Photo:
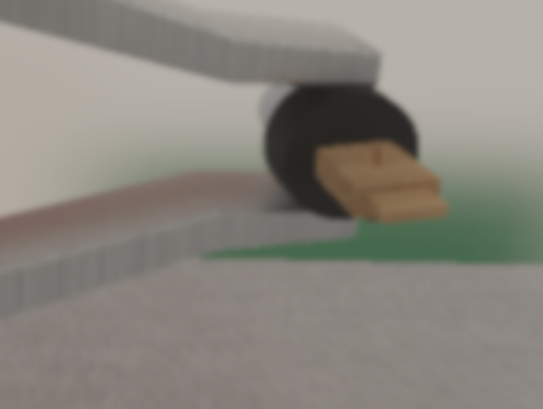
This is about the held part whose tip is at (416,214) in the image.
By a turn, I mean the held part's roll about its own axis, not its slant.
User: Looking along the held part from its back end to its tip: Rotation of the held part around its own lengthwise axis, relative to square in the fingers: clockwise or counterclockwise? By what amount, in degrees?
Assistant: 5° clockwise
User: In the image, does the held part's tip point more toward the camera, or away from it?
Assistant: toward
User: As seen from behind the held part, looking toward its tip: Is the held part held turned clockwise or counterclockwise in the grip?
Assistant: clockwise
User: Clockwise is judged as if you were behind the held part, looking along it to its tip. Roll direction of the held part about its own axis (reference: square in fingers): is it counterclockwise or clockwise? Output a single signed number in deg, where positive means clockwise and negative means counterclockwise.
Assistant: +5
